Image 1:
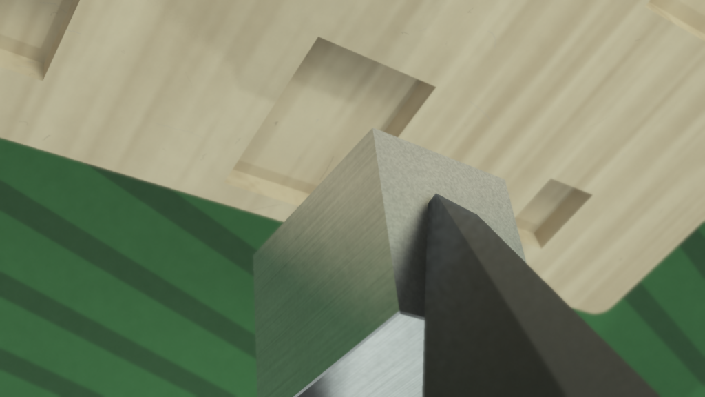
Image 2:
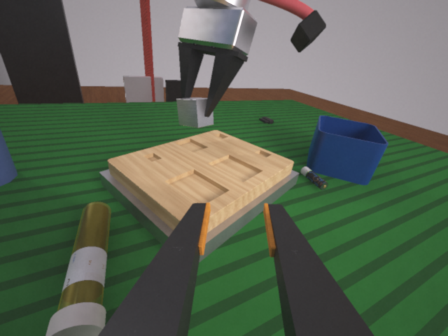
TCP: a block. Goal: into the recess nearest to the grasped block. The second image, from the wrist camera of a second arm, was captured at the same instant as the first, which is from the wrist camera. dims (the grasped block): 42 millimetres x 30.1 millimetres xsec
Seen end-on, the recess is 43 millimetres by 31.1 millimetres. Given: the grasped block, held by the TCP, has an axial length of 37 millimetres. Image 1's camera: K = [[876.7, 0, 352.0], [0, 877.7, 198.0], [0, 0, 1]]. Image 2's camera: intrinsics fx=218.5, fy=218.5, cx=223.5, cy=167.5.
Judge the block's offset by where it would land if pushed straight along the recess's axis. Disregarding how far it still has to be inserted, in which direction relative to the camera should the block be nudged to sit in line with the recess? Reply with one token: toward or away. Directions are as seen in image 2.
away
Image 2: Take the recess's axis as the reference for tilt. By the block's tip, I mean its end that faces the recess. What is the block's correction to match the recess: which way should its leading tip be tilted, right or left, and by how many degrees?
Left, 6.4 degrees
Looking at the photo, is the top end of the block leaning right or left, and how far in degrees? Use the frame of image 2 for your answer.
Left, 6.4°
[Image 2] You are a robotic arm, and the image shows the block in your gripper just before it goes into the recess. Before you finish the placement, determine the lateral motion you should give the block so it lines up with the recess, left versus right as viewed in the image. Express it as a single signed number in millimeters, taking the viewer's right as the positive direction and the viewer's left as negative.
-6.2 mm
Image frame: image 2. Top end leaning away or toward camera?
away
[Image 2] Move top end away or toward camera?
toward
